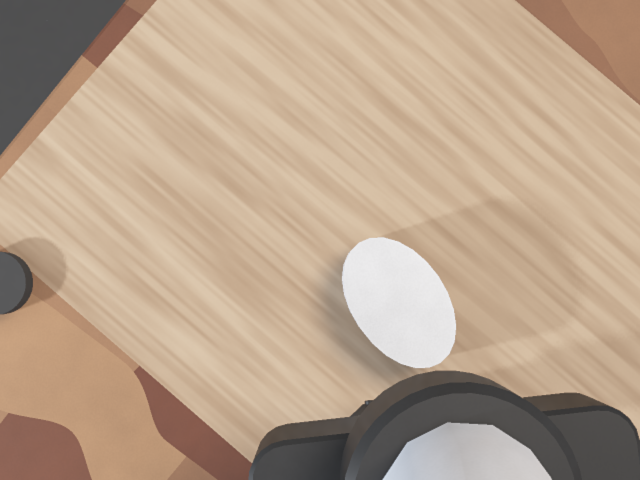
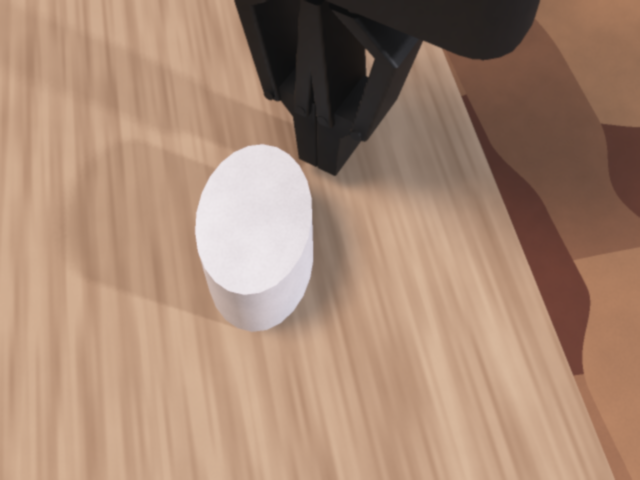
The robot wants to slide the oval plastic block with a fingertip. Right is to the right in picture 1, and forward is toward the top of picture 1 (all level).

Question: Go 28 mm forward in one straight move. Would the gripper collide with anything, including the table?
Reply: Yes.
